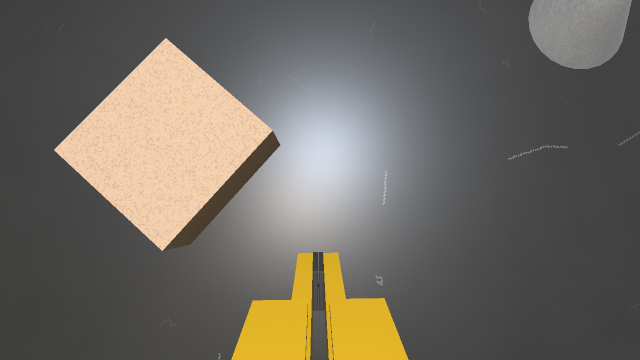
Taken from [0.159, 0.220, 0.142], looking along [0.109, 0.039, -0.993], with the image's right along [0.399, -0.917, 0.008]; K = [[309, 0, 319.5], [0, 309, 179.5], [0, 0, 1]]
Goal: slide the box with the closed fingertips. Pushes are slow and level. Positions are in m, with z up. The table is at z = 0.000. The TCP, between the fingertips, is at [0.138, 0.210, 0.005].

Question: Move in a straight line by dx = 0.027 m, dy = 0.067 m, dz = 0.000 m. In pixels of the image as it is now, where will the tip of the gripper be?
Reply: [205, 151]

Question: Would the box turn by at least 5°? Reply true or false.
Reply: true

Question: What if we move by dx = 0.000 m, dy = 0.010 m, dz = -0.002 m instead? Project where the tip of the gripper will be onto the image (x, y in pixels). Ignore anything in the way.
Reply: [296, 258]
